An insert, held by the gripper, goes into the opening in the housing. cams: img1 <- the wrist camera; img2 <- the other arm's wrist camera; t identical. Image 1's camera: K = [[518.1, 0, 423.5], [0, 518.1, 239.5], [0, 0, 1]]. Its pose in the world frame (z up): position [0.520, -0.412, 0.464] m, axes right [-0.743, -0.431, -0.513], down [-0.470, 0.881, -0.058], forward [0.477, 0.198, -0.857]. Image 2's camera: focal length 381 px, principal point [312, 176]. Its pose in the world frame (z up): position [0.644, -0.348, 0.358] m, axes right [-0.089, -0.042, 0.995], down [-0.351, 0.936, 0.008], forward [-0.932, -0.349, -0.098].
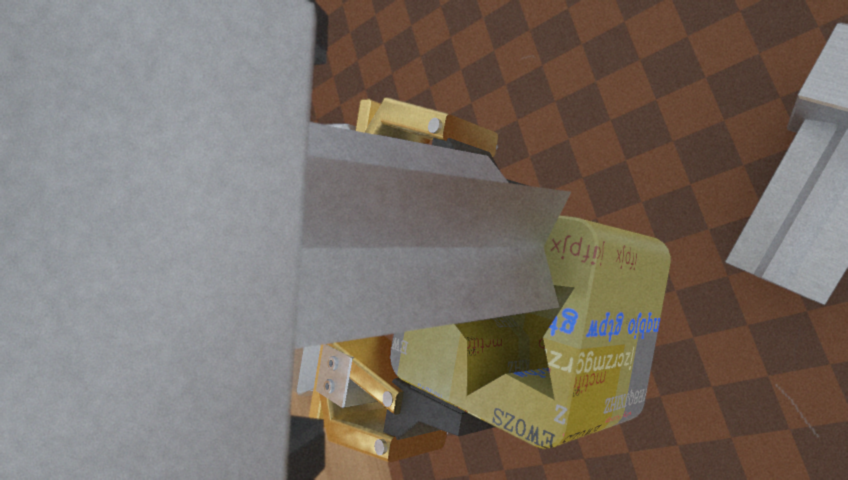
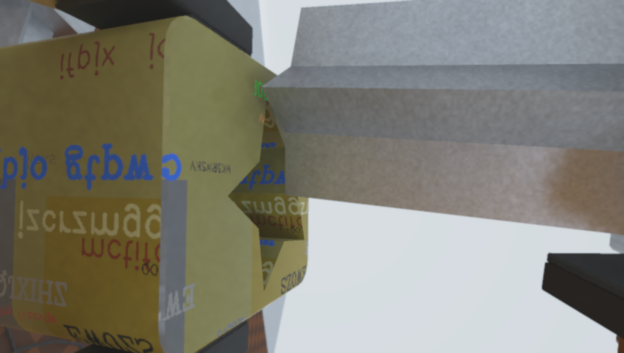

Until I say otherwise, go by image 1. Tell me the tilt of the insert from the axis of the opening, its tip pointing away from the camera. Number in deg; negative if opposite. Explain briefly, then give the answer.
If it were straight, the insert would be seen about 37° from end-on
It's seen about 37° from end-on
Its tail end leans 37 - 37 = 0°
Final answer: 0
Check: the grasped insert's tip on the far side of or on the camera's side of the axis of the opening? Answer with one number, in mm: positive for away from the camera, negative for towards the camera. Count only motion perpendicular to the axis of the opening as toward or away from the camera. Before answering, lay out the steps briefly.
Image 1: tip at [501, 241], opening at [501, 323]
Image 2: tip at [304, 107], opening at [278, 194]
Let g be the gap along the axis, d the offset away from image 1's camera, and s the offset downward in image 1
s ≈ -20.4 mm
In image 1 it looks -1.0 mm out along the axis: 0.59 g + 0.8 d + 0.1 s = -1.0
In image 2 it looks 5.6 mm out along the axis: 0.91 g - 0.41 d + 0.07 s = 5.6
Solving: g = 6.2 mm, d = -3.3 mm
Final answer: -3.3
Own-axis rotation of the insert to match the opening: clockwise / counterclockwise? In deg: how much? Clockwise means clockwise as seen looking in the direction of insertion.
clockwise, 2°
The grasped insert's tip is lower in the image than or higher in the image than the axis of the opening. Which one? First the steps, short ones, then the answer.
Tip at [501, 241], opening at [501, 323]
Gap along the axis ≈ 6.3 mm
Pushed straight in, it lands at [516, 243]
Its miss has a component of 81.1 px up in the image
Scale that way ≈ 3.98 px/mm
Offset = 81.1 / 3.98 = 20.4 mm
Final answer: higher
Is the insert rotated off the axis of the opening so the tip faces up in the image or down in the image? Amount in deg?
up, 5°
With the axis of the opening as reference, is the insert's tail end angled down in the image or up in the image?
down
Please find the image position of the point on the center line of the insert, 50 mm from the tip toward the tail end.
[326, 239]
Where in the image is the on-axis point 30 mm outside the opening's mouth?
[417, 326]
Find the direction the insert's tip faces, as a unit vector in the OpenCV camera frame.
[0.72, 0.01, 0.70]
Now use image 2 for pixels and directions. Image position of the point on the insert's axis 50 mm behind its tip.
[547, 114]
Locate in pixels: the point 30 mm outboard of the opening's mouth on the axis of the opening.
[406, 196]
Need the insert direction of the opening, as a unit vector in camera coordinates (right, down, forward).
[-0.94, 0.00, 0.34]
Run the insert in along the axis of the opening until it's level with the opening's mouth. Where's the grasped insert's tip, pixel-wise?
[279, 108]
